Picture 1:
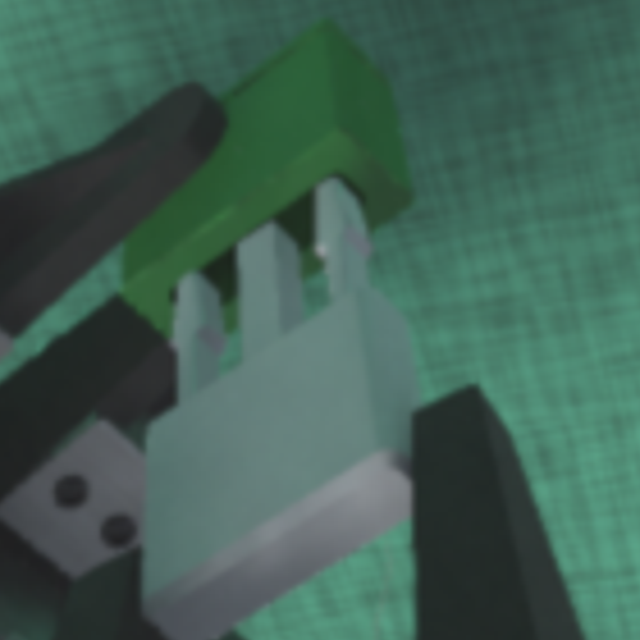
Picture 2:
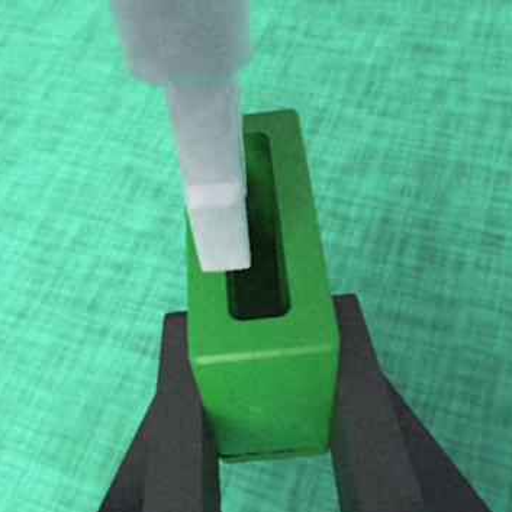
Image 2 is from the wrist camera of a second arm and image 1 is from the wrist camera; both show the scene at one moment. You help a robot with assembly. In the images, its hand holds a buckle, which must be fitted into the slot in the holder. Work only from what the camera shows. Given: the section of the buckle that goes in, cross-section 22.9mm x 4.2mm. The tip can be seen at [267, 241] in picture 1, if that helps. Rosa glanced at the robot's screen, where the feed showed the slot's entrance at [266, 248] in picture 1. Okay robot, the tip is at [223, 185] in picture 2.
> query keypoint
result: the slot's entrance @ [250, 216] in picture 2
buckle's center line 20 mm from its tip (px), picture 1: [276, 377]
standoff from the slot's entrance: 2.6 mm
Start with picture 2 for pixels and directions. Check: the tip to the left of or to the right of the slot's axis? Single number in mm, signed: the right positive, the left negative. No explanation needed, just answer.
-2.1
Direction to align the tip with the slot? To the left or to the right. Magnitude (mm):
2.1 mm right
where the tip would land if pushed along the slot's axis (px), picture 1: [266, 226]
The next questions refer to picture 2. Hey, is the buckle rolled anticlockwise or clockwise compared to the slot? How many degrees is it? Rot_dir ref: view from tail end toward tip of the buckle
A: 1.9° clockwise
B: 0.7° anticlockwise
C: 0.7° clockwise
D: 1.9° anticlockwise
A
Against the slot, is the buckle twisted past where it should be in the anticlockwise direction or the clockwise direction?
clockwise
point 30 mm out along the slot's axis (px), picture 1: [279, 461]
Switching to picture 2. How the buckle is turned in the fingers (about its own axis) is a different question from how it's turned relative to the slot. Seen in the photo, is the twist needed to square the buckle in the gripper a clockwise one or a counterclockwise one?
It's a clockwise twist.
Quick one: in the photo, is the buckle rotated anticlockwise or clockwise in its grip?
It's rotated anticlockwise in its grip.
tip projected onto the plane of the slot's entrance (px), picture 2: [226, 205]
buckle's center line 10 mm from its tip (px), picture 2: [210, 92]
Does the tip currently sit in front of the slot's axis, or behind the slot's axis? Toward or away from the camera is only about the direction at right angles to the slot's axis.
behind
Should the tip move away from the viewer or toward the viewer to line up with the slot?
toward
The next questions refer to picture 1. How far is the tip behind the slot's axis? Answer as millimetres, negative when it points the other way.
-2.8
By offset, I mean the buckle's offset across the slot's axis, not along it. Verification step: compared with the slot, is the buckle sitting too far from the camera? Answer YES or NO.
NO
